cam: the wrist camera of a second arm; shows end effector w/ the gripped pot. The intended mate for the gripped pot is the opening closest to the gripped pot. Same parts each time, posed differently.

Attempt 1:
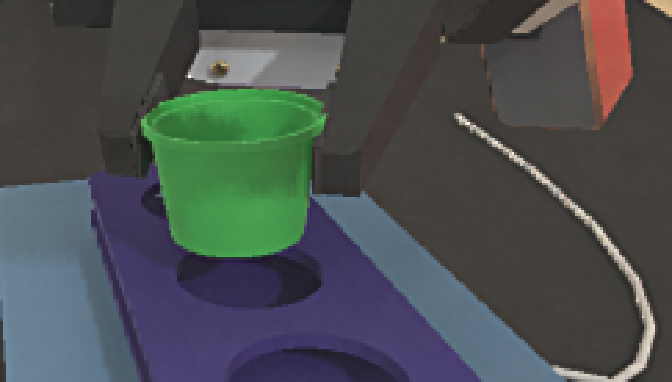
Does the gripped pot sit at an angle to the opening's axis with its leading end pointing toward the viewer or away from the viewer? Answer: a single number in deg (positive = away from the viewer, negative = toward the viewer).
-1
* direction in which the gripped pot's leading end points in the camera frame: [0.09, 0.92, 0.39]
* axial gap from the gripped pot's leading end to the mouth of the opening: 11 mm

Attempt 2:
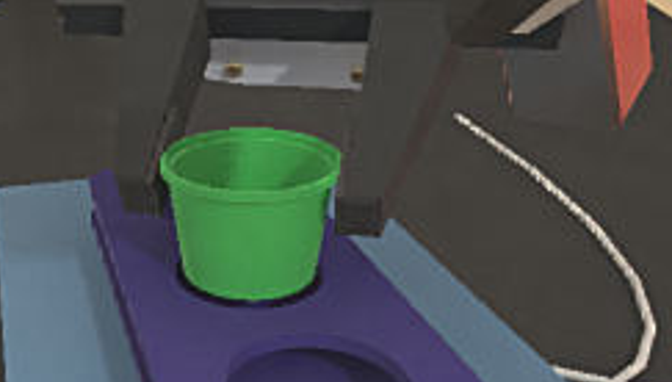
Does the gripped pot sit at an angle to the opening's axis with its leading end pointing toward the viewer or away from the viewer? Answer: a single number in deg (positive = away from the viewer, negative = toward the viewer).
0
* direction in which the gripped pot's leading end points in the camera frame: [0.05, 0.91, 0.41]
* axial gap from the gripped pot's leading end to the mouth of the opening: 1 mm

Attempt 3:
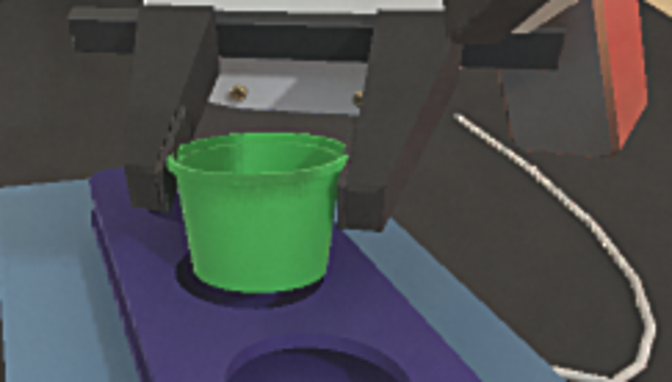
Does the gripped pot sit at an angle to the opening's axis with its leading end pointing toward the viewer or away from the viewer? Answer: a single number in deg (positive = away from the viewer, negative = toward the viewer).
-7
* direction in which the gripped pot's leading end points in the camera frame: [0.07, 0.95, 0.29]
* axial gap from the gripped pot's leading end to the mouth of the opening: 2 mm

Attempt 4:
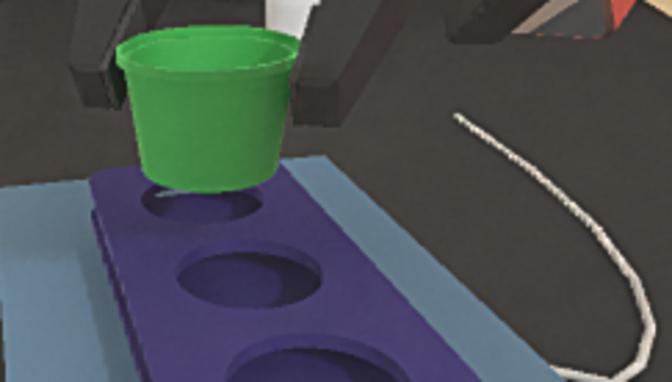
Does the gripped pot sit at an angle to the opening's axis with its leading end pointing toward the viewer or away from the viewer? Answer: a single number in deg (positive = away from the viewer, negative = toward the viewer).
0
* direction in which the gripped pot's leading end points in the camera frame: [0.05, 0.91, 0.41]
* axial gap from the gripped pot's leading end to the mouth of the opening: 25 mm

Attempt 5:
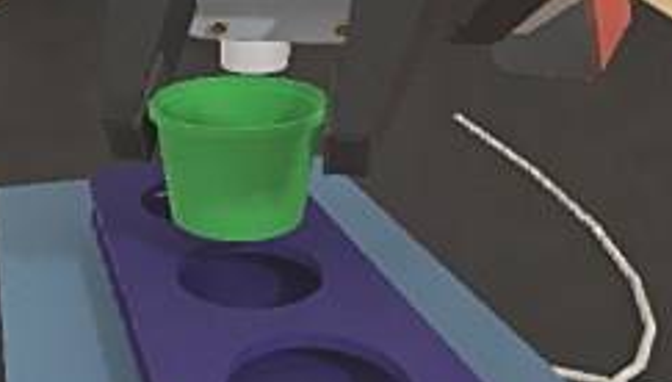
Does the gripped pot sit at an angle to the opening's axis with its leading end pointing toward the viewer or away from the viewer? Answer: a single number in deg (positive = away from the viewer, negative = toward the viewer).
0
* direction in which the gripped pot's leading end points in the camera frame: [0.05, 0.91, 0.41]
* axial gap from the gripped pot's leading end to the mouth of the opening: 12 mm

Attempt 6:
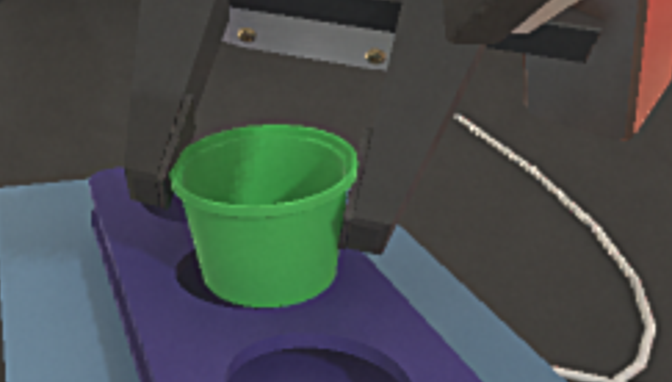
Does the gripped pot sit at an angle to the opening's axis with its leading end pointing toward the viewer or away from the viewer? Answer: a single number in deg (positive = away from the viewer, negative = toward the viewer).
5
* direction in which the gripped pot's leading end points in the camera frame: [0.14, 0.87, 0.47]
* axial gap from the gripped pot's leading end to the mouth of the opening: 2 mm

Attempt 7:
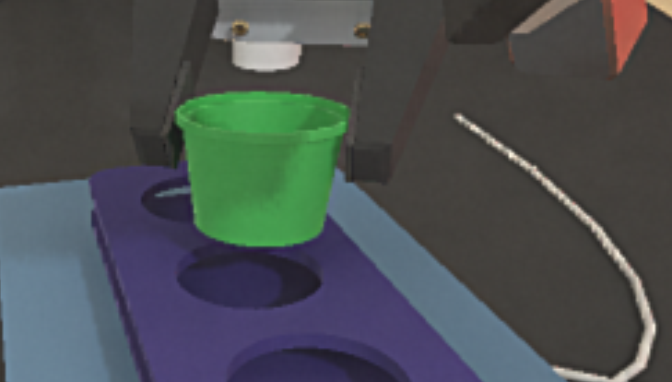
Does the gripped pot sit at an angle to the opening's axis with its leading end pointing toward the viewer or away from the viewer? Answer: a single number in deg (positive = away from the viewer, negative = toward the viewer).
-4
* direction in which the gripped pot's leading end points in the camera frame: [0.02, 0.94, 0.35]
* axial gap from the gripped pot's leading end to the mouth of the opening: 8 mm

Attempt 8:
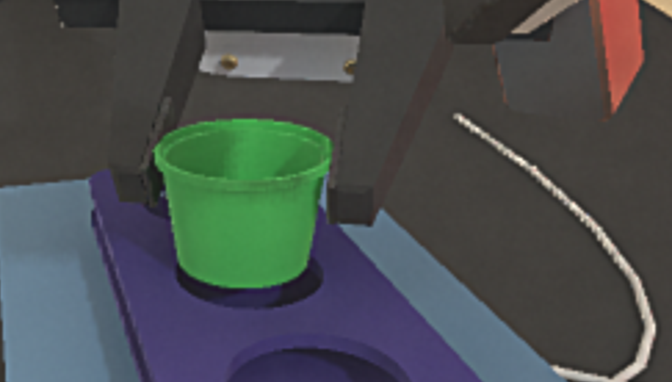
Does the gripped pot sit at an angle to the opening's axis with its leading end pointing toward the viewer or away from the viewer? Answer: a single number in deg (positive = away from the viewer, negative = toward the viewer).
0
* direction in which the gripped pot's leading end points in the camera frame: [0.05, 0.91, 0.41]
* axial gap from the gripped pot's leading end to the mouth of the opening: 3 mm
